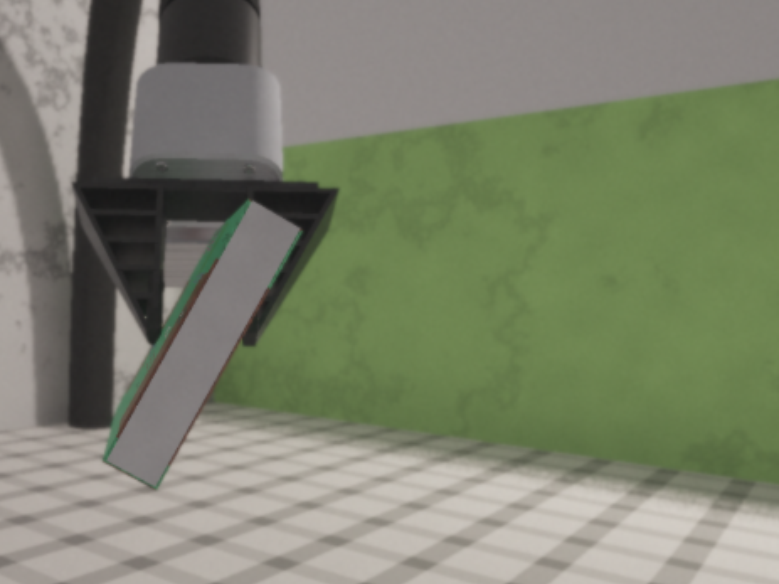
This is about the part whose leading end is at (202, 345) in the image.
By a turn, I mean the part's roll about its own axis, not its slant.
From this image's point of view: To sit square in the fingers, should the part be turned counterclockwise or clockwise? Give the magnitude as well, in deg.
28° counterclockwise
